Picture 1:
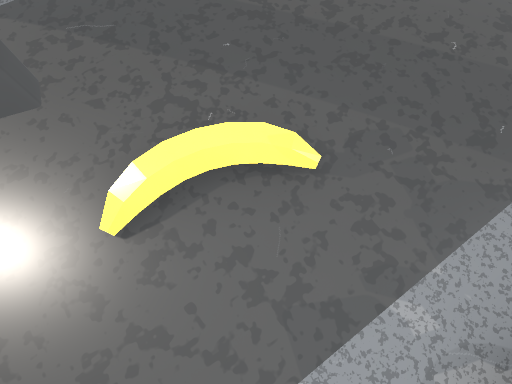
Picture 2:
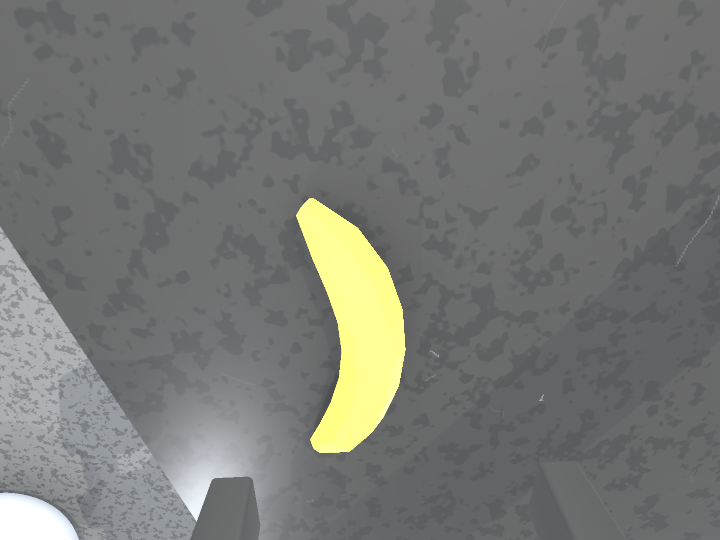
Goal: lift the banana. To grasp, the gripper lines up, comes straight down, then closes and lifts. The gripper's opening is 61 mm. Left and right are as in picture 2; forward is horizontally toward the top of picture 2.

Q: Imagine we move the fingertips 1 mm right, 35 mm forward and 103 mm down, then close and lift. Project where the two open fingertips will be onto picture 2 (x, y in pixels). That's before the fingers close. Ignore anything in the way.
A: [290, 196] and [451, 192]

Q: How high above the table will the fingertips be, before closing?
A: 16 mm

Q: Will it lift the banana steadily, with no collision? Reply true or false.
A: false

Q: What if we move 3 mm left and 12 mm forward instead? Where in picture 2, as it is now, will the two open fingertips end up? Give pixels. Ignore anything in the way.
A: [238, 465] and [529, 451]

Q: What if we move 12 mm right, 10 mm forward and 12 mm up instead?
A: [305, 525] and [624, 509]

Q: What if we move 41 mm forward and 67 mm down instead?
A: [275, 217] and [474, 211]
